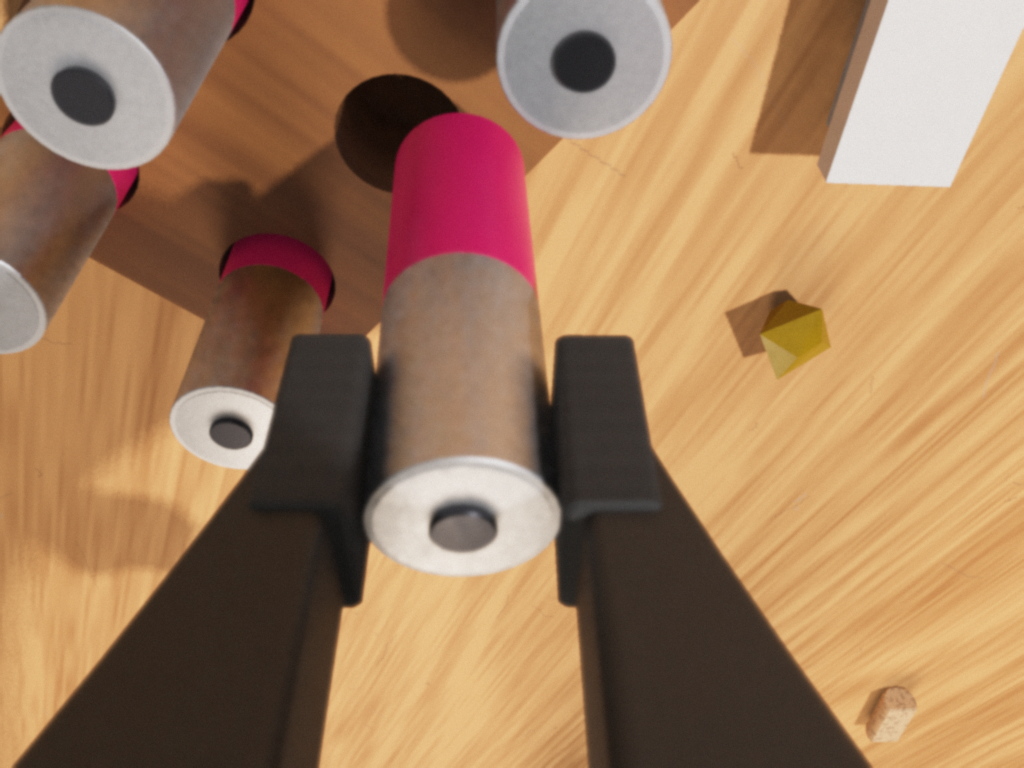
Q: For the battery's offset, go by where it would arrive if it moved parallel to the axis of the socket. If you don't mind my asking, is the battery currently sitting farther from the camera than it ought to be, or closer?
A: closer
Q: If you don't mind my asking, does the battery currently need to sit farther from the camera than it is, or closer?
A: farther
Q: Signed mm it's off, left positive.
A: -10.7 mm
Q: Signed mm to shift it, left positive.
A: 10.7 mm
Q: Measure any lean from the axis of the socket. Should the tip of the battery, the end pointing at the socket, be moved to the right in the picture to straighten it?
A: Yes
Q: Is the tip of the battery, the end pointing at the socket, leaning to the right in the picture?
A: No
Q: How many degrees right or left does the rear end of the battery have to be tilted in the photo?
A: 2° left.
